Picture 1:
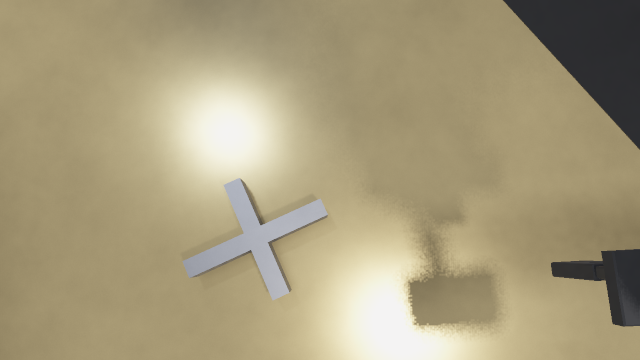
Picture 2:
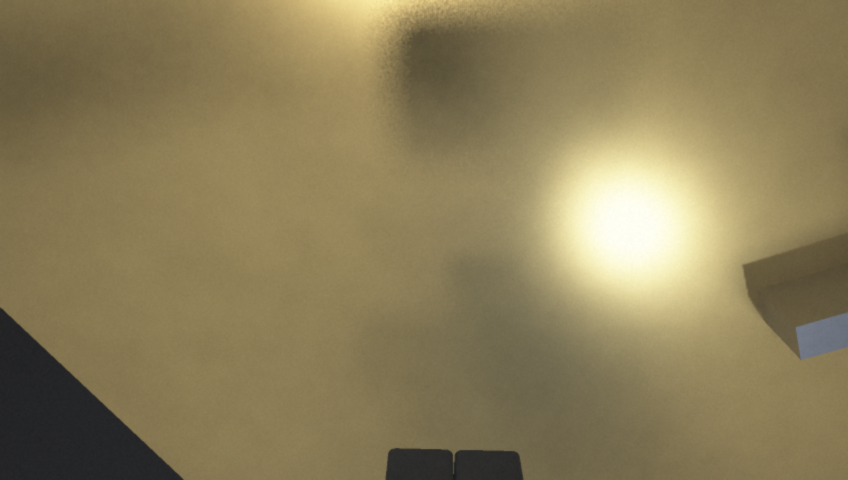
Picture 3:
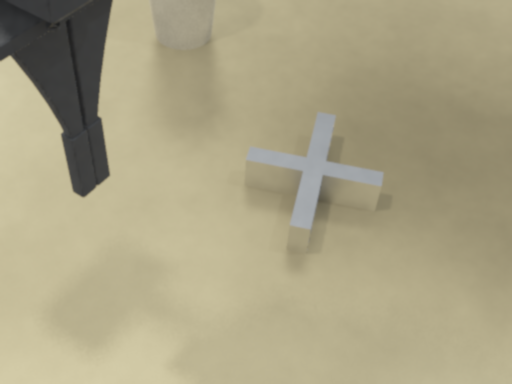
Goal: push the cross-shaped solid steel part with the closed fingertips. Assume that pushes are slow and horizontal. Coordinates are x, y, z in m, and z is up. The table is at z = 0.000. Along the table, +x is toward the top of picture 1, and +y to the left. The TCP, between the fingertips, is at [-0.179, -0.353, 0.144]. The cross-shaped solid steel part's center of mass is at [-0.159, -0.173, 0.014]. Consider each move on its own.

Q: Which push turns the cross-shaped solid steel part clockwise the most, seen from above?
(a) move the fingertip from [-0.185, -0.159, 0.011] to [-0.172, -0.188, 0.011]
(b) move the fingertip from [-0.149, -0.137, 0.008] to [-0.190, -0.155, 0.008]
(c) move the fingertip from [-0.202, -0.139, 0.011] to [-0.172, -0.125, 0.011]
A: (c)

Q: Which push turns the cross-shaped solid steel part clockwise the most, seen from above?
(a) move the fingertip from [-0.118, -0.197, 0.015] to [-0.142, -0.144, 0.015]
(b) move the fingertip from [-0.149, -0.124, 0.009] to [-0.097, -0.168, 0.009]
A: (b)

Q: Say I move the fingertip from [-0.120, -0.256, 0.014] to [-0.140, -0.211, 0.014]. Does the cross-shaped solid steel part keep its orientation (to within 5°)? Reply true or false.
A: true

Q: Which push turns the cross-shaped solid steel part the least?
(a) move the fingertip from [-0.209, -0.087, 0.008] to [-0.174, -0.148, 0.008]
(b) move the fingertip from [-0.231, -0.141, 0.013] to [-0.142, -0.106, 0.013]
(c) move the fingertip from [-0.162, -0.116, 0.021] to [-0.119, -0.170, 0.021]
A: (a)

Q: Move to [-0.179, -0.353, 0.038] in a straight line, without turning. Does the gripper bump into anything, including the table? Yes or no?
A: No

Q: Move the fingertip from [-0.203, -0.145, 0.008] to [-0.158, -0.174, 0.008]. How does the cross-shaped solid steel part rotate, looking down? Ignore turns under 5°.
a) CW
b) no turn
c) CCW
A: b

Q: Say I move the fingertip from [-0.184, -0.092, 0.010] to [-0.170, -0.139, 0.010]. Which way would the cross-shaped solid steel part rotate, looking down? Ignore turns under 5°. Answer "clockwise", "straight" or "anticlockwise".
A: straight

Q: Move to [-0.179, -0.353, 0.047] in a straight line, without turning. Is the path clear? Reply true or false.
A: true

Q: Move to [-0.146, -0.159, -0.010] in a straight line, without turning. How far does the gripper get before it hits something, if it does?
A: About 0.190 m

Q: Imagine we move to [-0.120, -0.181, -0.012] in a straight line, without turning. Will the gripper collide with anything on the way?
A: Yes

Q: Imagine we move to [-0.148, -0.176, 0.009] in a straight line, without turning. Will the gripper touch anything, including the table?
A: Yes
